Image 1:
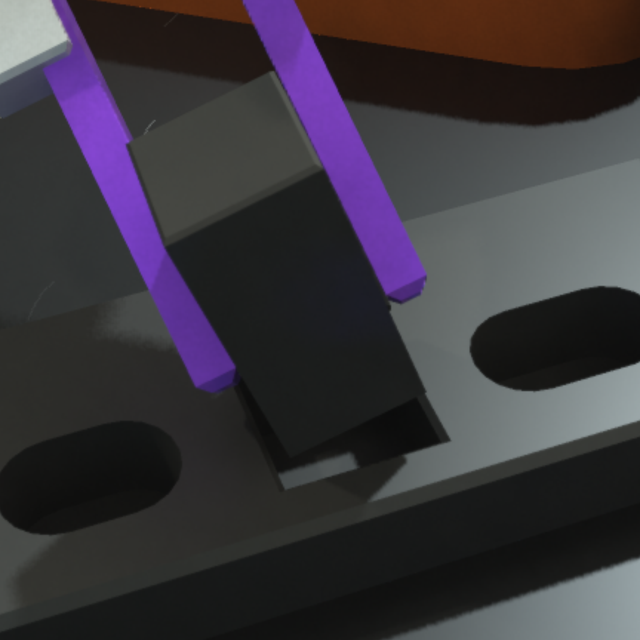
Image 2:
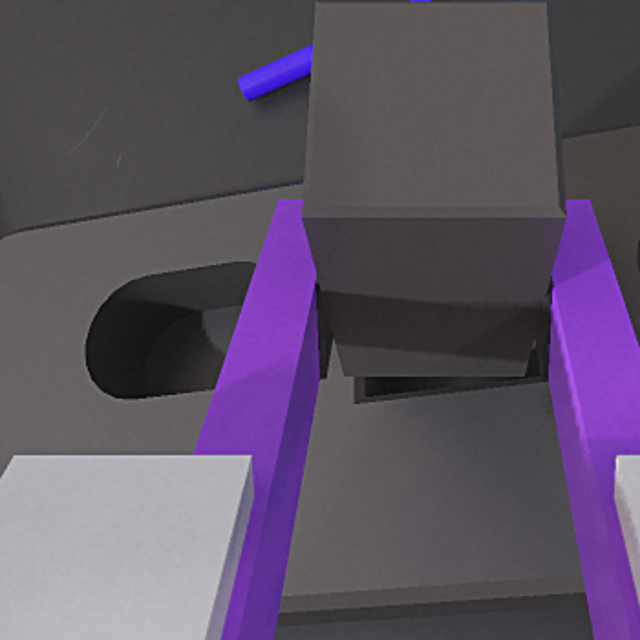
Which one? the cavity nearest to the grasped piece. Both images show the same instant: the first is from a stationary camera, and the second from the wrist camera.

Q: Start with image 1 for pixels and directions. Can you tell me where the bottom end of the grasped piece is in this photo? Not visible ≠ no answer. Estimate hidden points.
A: (336, 376)
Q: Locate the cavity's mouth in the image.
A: (335, 404)
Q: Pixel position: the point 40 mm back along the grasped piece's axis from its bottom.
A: (239, 191)
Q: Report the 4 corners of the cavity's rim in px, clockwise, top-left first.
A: (234, 372), (382, 330), (441, 438), (284, 485)
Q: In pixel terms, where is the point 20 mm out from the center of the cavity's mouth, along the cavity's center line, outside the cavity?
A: (329, 306)
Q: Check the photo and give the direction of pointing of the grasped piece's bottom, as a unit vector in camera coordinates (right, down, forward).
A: [0.32, 0.58, 0.75]
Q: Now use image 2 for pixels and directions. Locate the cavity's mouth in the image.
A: (449, 292)
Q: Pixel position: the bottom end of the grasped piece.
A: (434, 292)
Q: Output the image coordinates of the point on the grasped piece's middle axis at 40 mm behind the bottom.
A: (434, 139)
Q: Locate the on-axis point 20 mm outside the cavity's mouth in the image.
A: (400, 232)
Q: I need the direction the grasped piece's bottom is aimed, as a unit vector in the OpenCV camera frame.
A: [0.00, 0.48, 0.88]
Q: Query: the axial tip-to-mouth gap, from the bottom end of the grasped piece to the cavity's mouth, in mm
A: 4.2 mm
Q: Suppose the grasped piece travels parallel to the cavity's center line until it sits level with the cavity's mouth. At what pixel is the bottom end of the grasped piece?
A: (443, 303)
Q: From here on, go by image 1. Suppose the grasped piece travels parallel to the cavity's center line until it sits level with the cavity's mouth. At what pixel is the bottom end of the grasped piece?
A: (337, 396)
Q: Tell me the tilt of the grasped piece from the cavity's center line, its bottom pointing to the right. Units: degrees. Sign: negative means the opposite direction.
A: 16
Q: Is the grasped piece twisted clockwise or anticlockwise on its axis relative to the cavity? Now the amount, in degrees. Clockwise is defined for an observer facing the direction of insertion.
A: Clockwise, 2°
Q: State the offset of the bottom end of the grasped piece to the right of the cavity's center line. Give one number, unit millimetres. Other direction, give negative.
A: 0.4
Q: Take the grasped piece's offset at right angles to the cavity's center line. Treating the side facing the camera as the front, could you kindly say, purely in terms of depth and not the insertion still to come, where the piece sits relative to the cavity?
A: Behind it
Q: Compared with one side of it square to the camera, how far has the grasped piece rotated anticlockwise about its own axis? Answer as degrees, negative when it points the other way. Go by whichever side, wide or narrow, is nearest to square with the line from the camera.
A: -3
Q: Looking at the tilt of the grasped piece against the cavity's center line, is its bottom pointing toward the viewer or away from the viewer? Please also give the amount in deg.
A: Away, 4°
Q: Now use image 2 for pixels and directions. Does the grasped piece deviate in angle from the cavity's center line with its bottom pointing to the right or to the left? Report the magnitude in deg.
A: Left, 17°
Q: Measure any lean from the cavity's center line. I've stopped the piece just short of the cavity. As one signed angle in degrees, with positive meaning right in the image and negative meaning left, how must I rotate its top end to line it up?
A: -17°
